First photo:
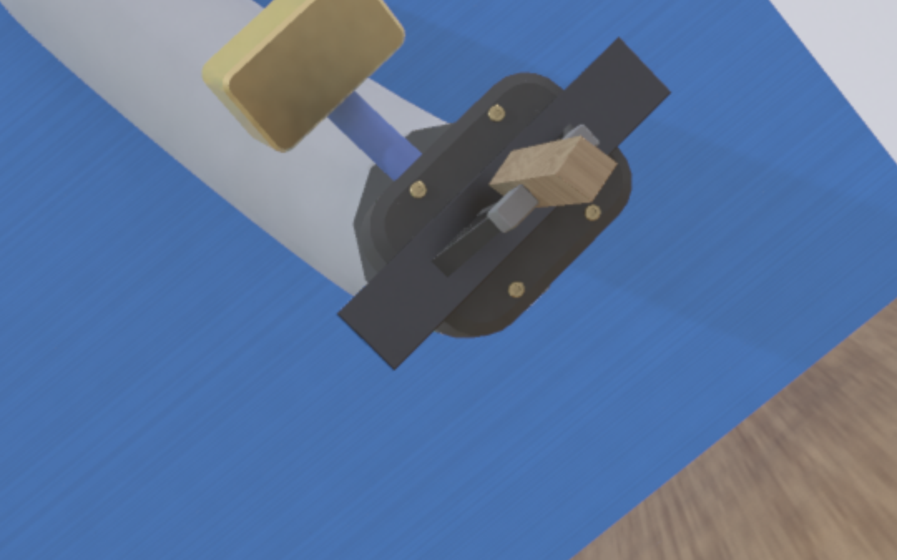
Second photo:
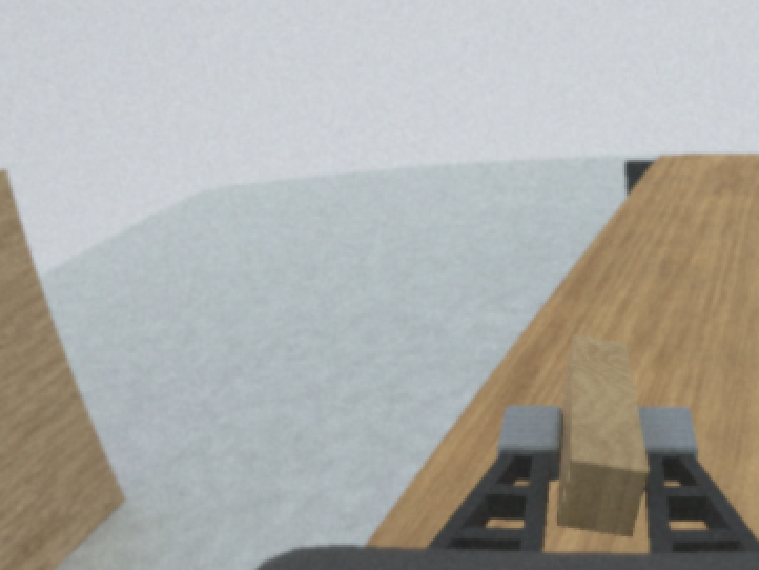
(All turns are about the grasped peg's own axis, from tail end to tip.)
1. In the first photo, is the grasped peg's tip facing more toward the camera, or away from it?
toward
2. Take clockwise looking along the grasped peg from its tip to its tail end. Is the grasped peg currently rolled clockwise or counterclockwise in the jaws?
counterclockwise
